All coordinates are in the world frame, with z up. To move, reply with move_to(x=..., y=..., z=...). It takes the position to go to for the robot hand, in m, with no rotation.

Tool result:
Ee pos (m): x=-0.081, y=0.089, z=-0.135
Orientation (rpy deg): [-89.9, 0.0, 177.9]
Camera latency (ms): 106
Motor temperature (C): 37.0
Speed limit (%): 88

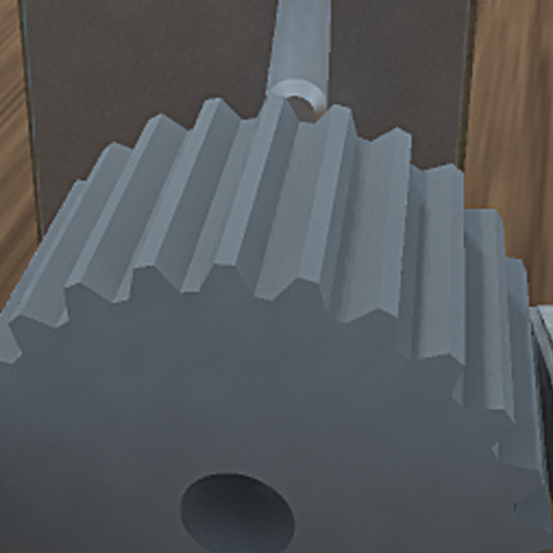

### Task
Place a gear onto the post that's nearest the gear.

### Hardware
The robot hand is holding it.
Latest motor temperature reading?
37.0 C
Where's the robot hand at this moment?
x=-0.081, y=0.089, z=-0.135
